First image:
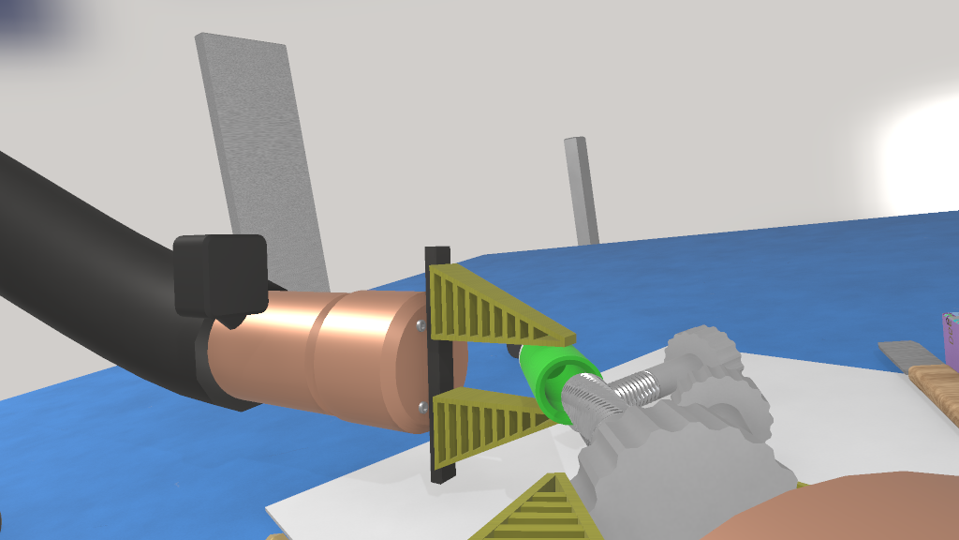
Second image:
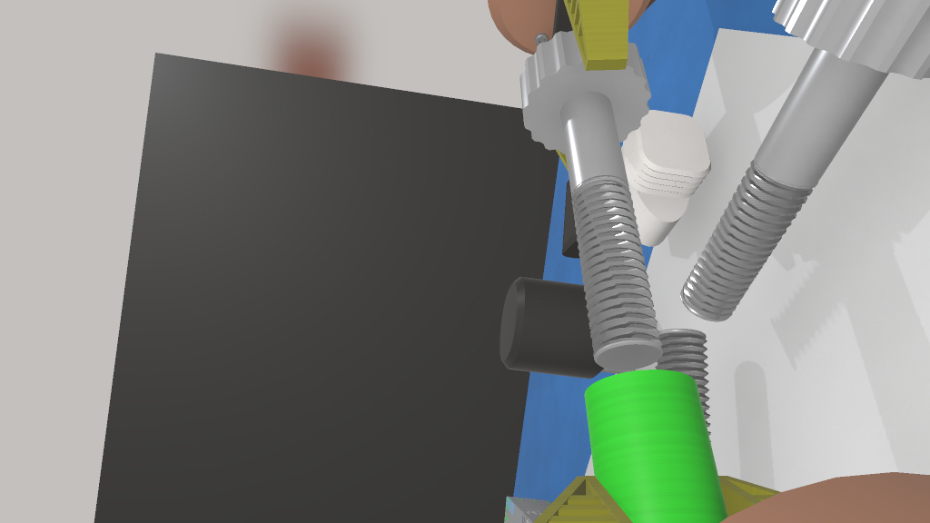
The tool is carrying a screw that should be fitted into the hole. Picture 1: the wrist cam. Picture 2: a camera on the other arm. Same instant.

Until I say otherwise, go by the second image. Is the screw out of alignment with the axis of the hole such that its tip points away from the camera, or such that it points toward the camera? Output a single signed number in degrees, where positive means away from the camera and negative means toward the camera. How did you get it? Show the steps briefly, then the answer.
Tip at (628, 357)
50 mm back along its center line: (599, 189)
If it were straight, that would be at (599, 189)
The difference has a component of 0.0 px away from the camera
At about 2.27 px/mm, that's 0.0 / 2.27 = 0.0 mm
Its back end leans asin(0.0 / 50) = 0° that way
So: 0
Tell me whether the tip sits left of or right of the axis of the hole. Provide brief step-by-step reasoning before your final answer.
Tip at (628, 357), hole at (639, 391)
Gap along the axis ≈ 9.2 mm
Pushed straight in, it lands at (635, 396)
Its miss has a component of 5.2 px left
Scale that way ≈ 4.72 px/mm
Offset = 5.2 / 4.72 = 1.1 mm
So: Left
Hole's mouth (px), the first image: (570, 390)
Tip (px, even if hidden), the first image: (584, 396)
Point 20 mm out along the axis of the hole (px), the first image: (581, 405)
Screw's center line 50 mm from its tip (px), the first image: (625, 446)
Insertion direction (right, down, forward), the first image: [-0.02, -0.03, 1.00]
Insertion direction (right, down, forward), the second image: [0.00, 0.83, -0.56]
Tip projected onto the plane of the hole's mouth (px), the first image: (579, 389)
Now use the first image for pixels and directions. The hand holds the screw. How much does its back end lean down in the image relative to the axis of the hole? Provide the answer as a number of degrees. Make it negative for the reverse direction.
0
